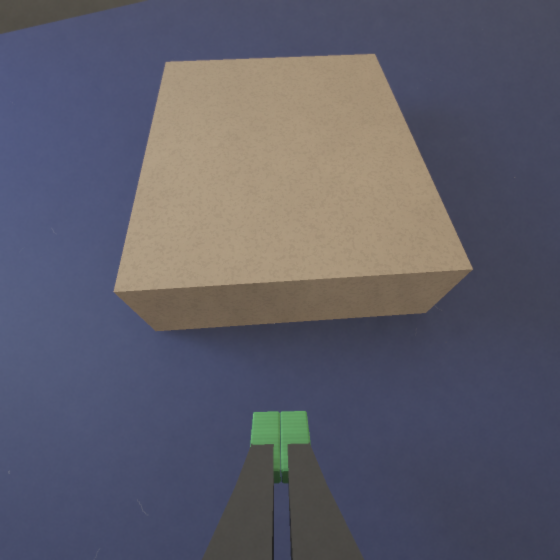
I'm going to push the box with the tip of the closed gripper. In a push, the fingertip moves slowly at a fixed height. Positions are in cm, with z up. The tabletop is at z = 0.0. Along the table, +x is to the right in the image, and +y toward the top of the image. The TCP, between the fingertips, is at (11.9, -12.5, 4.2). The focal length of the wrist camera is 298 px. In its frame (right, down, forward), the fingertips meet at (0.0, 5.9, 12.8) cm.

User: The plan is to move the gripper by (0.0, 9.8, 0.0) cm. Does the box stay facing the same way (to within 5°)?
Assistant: Yes

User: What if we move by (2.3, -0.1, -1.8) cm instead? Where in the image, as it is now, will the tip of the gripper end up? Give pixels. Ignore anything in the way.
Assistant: (328, 422)

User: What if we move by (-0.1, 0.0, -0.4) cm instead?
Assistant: (277, 417)
